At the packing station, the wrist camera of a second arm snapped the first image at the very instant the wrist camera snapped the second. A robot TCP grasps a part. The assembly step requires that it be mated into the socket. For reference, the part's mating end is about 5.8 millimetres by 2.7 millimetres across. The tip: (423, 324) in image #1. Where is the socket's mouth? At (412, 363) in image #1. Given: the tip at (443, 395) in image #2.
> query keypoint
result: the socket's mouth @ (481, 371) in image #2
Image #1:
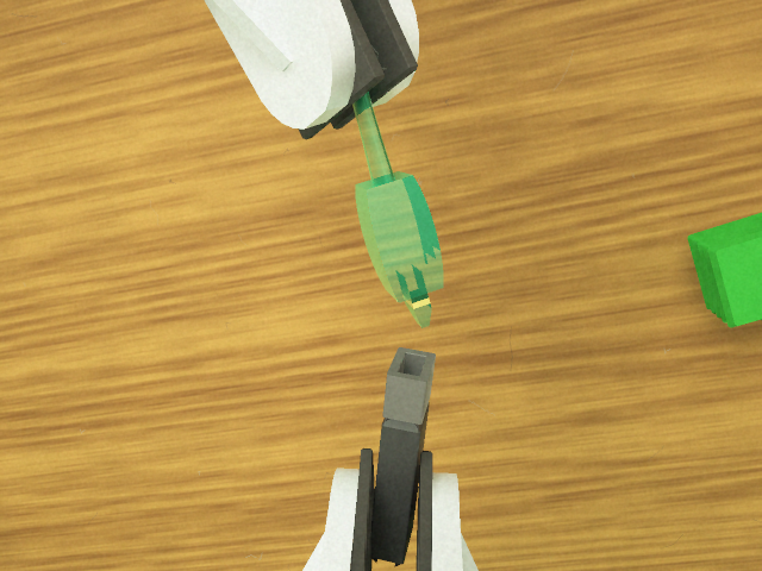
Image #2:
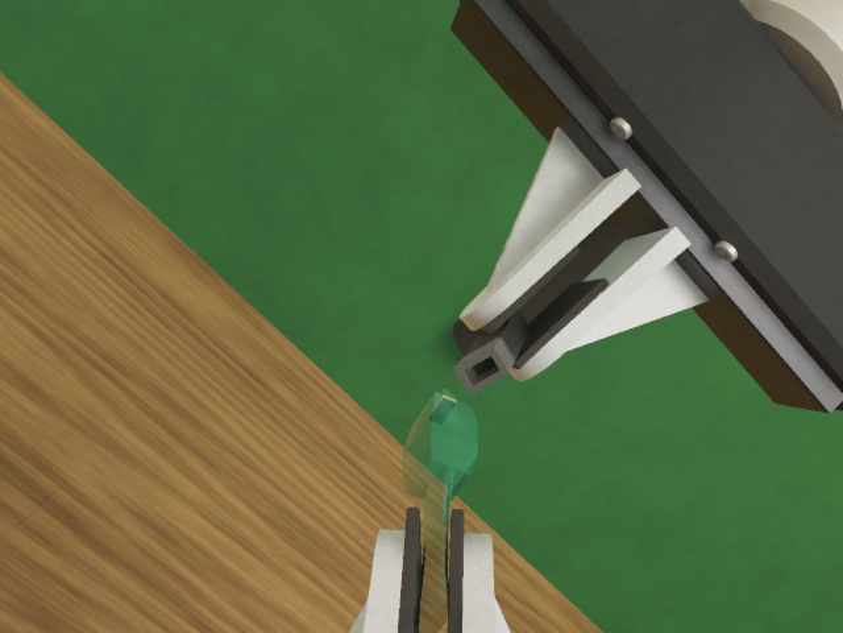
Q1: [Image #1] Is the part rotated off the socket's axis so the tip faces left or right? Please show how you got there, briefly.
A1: Tip at (423, 324)
30 mm back along its center line: (370, 135)
If it were straight, that would be at (447, 131)
The difference has a component of 76.0 px left
At about 7.06 px/mm, that's 76.0 / 7.06 = 10.8 mm
Its back end leans asin(10.8 / 30) = 21° that way, so its tip points right
=> right

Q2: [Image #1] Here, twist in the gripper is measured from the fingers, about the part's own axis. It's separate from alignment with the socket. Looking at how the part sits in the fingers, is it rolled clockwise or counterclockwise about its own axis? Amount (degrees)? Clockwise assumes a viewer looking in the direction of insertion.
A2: clockwise, 27 deg

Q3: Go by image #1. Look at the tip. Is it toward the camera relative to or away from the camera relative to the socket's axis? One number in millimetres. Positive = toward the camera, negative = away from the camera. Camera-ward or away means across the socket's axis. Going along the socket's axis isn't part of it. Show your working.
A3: Image #1: tip at (423, 324), socket at (412, 363)
Image #2: tip at (443, 395), socket at (481, 371)
Let g be the gap along the axis, d the offset away from image #1's camera, and s the offset to the right in image #1
s ≈ 1.0 mm
In image #1 it looks 6.2 mm out along the axis: 0.88 g + 0.48 d = 6.2
In image #2 it looks 7.5 mm out along the axis: 0.35 g + 0.88 d - 0.34 s = 7.5
Solving: g = 2.8 mm, d = 7.8 mm
=> -7.8

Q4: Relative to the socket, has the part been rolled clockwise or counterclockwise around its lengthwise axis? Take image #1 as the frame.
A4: counterclockwise

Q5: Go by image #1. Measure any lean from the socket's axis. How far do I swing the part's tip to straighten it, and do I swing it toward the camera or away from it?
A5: 3°, away from the camera
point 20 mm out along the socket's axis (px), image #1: (427, 234)
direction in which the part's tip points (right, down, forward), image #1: [0.27, 0.92, 0.28]
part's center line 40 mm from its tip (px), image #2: (434, 568)
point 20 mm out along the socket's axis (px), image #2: (458, 407)
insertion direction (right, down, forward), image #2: [0.25, -0.22, 0.94]
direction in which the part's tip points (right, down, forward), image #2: [0.05, -0.51, 0.86]
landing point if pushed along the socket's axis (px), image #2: (446, 390)
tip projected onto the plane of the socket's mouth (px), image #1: (421, 340)

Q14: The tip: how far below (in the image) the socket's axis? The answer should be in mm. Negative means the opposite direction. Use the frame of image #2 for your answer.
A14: 4.3

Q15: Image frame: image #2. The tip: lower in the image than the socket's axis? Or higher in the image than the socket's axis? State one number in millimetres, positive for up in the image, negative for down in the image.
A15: -4.3
